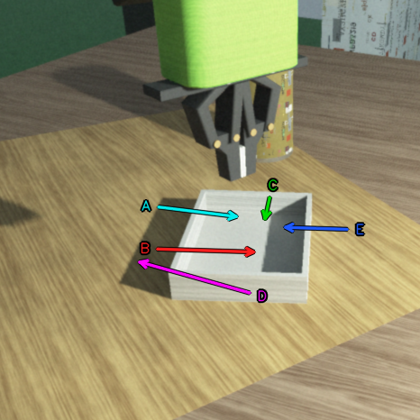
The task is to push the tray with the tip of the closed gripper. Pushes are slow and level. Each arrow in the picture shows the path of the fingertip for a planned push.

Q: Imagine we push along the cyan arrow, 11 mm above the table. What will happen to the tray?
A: It slides, and turns clockwise by about 25° (seen from above).
